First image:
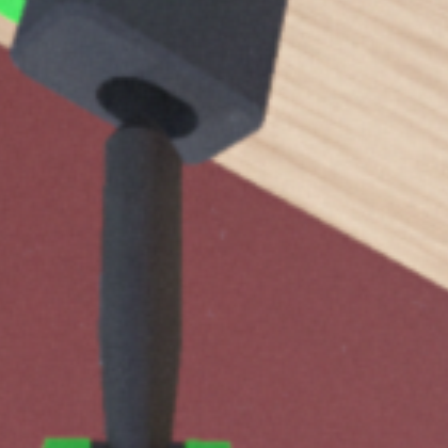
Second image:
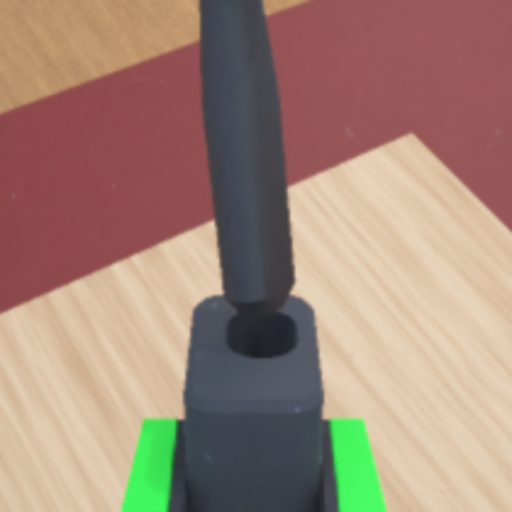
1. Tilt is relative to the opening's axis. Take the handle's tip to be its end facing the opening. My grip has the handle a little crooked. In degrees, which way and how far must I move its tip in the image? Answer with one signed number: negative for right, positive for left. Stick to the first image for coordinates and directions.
-10°

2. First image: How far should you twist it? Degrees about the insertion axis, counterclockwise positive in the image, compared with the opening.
+29

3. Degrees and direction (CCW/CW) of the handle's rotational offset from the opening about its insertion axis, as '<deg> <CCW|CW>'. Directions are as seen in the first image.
29 CW
